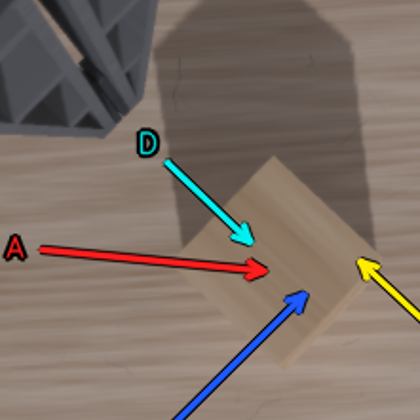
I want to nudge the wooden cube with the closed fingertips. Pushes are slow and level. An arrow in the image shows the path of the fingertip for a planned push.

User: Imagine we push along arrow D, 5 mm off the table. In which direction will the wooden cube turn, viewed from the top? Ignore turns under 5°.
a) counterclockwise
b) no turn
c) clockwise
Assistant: b
